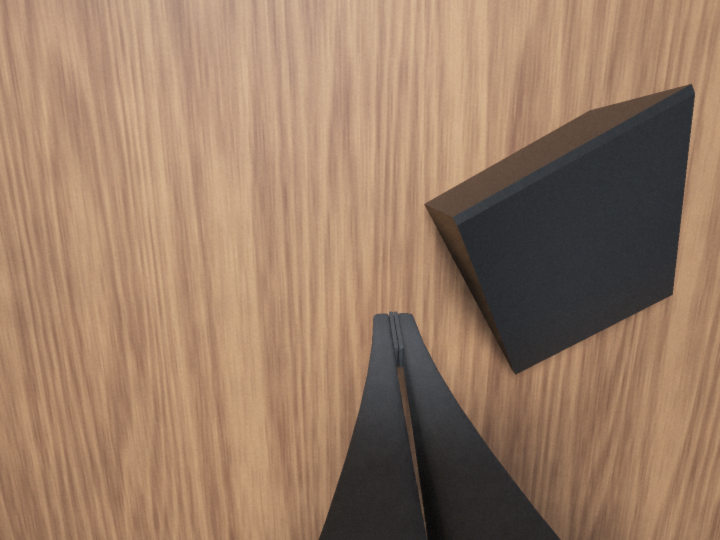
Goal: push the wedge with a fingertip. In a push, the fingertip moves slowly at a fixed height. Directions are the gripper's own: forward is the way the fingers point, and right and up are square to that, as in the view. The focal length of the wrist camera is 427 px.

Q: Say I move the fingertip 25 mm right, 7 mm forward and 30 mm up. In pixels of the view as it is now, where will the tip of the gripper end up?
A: [491, 205]

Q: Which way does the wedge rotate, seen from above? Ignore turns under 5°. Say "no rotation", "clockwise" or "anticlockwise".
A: clockwise
